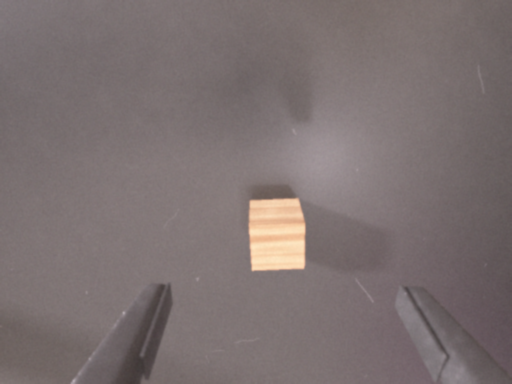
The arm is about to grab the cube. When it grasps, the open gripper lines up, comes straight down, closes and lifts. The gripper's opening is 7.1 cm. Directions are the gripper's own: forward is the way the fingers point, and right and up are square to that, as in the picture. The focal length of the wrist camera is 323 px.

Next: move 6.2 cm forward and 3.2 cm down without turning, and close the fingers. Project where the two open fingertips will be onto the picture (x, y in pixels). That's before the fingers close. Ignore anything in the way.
(204, 257) and (337, 258)

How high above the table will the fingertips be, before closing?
3.9 cm

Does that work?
No

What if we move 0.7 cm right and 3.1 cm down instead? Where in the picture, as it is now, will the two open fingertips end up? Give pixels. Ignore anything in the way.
(200, 360) and (400, 361)

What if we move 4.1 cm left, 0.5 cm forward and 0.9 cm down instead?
(56, 300) and (265, 302)

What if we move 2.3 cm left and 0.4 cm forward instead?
(103, 283) and (320, 285)

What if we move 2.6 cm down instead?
(179, 351) and (382, 353)
